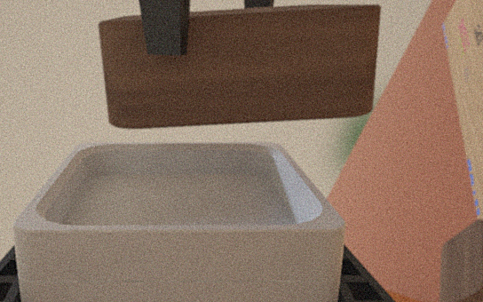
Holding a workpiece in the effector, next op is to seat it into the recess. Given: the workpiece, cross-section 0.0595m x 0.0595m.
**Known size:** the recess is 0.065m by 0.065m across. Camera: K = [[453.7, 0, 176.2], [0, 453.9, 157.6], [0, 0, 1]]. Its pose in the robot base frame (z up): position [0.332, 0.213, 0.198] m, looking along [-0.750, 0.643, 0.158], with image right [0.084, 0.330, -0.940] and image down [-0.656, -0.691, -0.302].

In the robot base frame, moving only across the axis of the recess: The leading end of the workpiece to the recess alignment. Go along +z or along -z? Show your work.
Move right ≈ -13.9 mm, along [0.12, 0.28, -0.95]
Move to the far side ≈ 0.3 mm, along [-0.52, 0.83, 0.18]
z: -13.9 × -0.95 + 0.3 × 0.18 = 13.3 mm
So: +z

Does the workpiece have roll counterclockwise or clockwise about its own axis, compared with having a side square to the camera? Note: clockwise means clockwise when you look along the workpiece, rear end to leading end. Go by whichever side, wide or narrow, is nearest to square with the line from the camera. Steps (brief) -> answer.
Across its leading end, its midline runs from x=120, y=103 to x=338, y=90
Square to the camera, that would run from x=122, y=100 to x=341, y=92
So it's rolled about 5° counterclockwise
So: counterclockwise

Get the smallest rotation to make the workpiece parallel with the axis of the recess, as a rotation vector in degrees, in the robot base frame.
[-2, 2, 3]

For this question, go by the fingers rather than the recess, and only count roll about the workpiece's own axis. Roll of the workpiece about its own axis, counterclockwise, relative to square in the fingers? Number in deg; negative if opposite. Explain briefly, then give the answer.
Across its leading end, its midline runs from x=120, y=103 to x=338, y=90
Square in the fingers, that would run from x=133, y=94 to x=344, y=99
So it's rolled about 23° counterclockwise
So: 23

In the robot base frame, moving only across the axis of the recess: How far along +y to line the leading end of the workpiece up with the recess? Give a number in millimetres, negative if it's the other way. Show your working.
Move right ≈ -13.9 mm, along [0.12, 0.28, -0.95]
Move to the far side ≈ 0.3 mm, along [-0.52, 0.83, 0.18]
y: -13.9 × 0.28 + 0.3 × 0.83 = -3.6 mm
So: -3.6

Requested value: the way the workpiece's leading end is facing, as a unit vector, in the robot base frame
[-0.86, -0.43, -0.29]

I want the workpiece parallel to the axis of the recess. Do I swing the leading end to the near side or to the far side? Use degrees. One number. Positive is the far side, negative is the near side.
-2

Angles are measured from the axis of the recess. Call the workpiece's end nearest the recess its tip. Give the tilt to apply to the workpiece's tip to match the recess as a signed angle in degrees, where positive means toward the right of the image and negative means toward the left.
-3°

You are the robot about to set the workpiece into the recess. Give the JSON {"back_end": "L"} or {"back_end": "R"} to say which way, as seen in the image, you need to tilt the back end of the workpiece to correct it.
{"back_end": "R"}
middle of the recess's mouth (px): x=178, y=174
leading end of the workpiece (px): x=229, y=97
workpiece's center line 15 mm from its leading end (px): x=227, y=40
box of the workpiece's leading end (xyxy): [103, 74, 385, 131]
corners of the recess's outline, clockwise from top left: x=88, y=145, x=269, y=144, x=325, y=221, x=32, y=221
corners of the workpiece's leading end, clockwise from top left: x=132, y=84, x=309, y=74, x=385, y=116, x=103, y=131
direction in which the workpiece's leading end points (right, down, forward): [0.06, 0.95, 0.32]
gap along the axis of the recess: 22.6 mm
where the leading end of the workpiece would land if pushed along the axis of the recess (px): x=226, y=175
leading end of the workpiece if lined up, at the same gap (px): x=178, y=96
